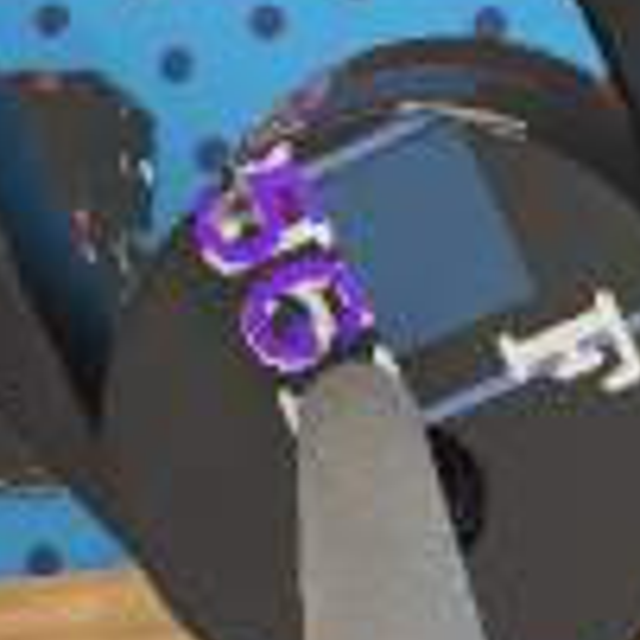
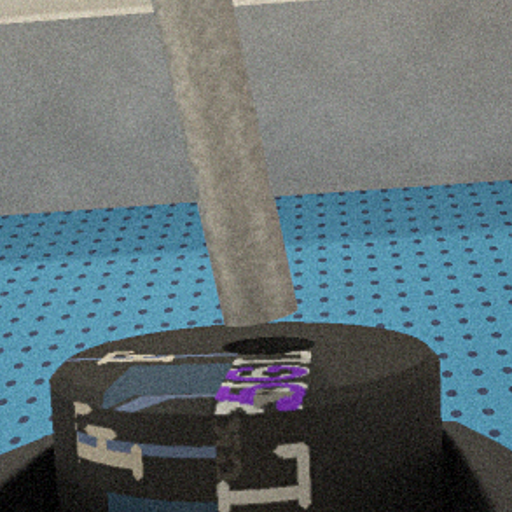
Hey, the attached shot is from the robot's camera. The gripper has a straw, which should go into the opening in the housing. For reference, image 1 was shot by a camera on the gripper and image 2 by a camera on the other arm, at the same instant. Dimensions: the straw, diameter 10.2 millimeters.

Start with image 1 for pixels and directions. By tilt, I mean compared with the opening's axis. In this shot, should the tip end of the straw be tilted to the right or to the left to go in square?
It should be tilted to the right.

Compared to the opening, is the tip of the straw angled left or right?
Left.

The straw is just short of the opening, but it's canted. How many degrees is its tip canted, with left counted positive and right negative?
+5°

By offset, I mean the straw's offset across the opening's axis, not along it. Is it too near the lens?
Yes

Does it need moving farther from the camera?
Yes.

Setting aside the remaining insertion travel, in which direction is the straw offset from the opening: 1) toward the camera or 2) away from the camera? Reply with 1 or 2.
1

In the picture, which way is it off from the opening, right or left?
left

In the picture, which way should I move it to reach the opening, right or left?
right

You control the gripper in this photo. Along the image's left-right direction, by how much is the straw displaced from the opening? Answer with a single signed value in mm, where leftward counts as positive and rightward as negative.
+6.2 mm

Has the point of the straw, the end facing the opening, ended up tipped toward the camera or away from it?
Away from it

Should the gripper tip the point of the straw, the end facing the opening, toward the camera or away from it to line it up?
Toward the camera
